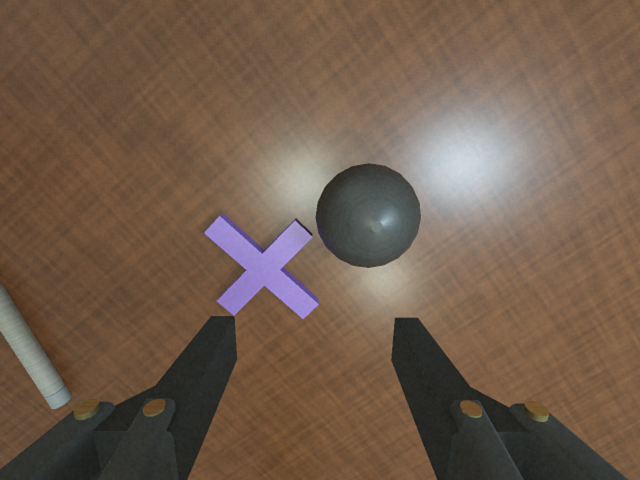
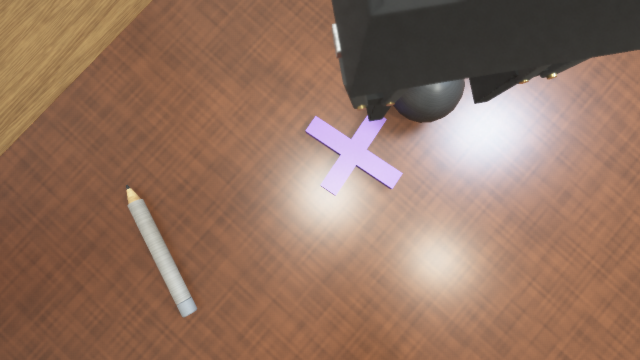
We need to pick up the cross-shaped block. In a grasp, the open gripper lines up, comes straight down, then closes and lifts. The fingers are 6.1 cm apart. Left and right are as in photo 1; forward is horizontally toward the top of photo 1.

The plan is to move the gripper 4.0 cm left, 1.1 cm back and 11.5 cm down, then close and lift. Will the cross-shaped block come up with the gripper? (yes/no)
yes

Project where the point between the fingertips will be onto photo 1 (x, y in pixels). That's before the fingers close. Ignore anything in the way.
(263, 267)
